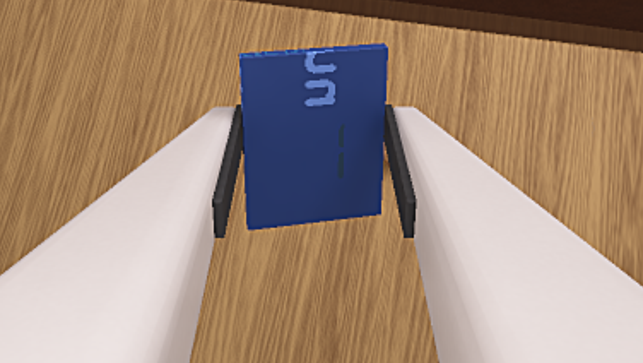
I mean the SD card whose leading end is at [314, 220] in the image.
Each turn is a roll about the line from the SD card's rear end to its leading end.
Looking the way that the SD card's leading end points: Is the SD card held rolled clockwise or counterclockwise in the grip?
Counterclockwise
